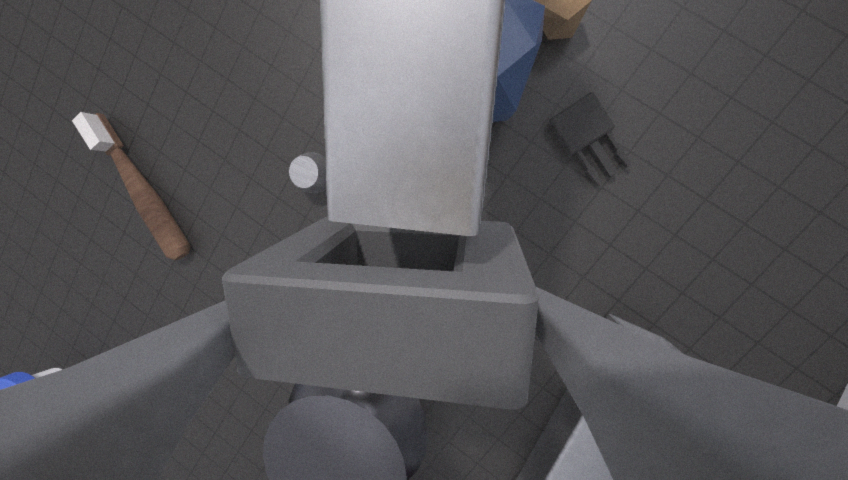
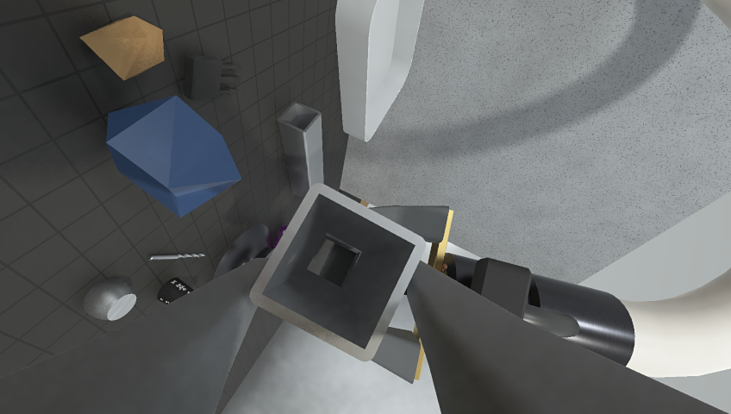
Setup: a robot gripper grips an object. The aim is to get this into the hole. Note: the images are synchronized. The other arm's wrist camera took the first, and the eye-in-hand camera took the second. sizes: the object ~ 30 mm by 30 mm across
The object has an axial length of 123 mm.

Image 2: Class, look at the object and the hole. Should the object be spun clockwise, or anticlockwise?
anticlockwise
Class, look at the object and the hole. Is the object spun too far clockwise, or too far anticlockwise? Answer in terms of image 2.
clockwise
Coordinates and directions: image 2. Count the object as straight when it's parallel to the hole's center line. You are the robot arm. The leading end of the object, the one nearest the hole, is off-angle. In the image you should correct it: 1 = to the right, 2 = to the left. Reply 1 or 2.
1
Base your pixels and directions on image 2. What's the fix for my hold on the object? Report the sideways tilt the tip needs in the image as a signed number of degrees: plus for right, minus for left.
3°
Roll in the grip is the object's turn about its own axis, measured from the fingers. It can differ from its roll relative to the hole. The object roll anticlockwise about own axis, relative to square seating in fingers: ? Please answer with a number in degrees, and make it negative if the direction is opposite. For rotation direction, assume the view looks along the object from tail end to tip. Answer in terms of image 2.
-28
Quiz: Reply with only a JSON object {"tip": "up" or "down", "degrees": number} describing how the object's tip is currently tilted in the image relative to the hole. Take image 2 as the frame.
{"tip": "down", "degrees": 2}
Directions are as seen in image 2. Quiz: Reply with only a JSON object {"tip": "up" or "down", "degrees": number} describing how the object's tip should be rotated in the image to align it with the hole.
{"tip": "up", "degrees": 2}
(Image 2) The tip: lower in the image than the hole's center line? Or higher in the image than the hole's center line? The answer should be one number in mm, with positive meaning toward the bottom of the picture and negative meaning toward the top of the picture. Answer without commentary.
-3.4
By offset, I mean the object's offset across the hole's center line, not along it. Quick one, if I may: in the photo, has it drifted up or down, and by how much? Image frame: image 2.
Up, 3.4 mm
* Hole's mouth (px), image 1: (394, 241)
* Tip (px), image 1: (414, 210)
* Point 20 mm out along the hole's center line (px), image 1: (393, 159)
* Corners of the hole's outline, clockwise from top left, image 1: (308, 258), (355, 224), (460, 228), (452, 267)
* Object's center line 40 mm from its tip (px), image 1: (424, 7)
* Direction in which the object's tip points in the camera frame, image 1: [-0.05, 0.95, 0.32]
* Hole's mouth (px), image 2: (325, 264)
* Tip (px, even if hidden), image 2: (334, 260)
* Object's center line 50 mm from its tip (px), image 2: (336, 261)
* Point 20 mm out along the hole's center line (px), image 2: (322, 267)
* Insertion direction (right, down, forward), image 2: [-0.05, 0.13, 0.99]
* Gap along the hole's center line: 9.1 mm
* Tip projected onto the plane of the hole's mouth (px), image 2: (335, 259)
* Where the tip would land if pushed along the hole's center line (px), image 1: (414, 248)
